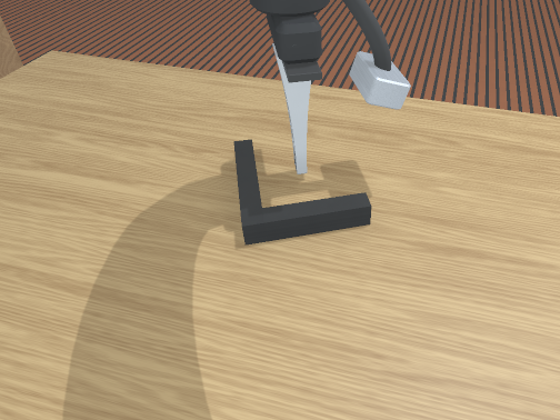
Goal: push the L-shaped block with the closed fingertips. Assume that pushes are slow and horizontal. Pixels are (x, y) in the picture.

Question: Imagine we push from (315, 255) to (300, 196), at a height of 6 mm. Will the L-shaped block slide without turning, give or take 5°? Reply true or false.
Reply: false
